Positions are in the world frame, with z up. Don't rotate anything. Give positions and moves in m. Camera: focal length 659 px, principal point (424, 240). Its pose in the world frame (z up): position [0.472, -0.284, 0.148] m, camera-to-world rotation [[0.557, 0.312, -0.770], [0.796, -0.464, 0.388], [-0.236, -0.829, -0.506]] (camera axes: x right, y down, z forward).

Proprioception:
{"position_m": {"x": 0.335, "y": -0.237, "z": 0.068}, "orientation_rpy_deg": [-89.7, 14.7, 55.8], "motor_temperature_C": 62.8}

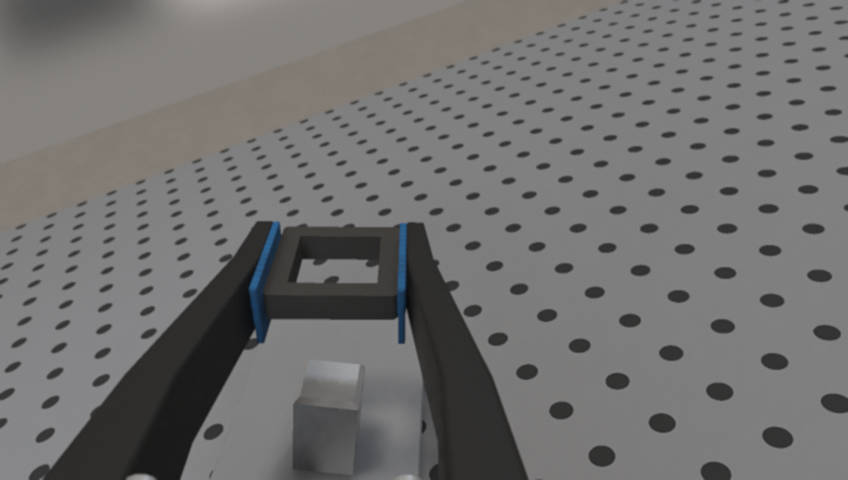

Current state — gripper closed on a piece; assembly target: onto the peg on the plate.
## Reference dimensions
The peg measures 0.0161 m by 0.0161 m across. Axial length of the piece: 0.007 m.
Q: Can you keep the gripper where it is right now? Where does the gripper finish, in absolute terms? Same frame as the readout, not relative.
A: {"x": 0.335, "y": -0.237, "z": 0.068}
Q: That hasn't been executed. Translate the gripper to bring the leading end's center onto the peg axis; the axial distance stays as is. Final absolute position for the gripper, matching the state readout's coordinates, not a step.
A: {"x": 0.338, "y": -0.239, "z": 0.068}
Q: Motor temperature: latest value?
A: 62.8 C
